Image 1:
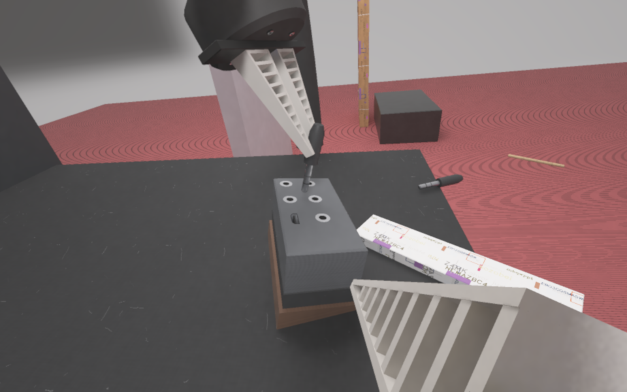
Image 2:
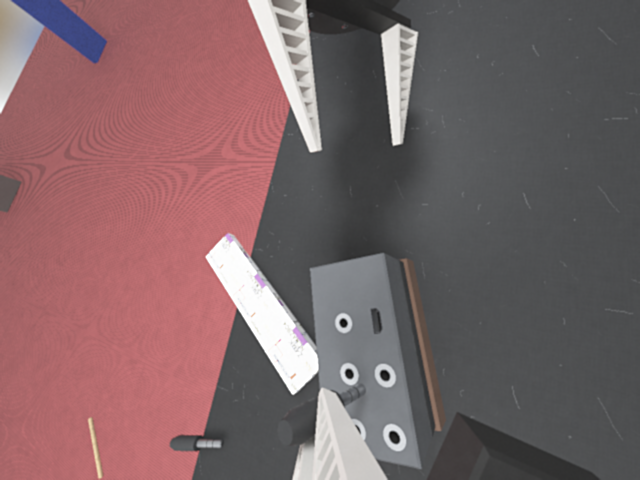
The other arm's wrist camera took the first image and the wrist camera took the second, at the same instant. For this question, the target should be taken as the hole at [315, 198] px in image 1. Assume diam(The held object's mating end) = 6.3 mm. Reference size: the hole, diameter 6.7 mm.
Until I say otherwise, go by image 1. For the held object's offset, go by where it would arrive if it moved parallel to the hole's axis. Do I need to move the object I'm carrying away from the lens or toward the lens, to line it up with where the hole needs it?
I need to move it toward the lens.
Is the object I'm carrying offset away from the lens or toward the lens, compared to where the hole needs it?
It's offset away from the lens.
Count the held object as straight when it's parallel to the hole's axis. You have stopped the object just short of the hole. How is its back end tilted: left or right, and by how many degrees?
Right, 6.5°
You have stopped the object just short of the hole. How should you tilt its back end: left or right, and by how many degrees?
Left, 6.5°
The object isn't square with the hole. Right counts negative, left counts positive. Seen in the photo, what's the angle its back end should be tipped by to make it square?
6.5°
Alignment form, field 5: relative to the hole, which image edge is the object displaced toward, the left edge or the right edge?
Left edge
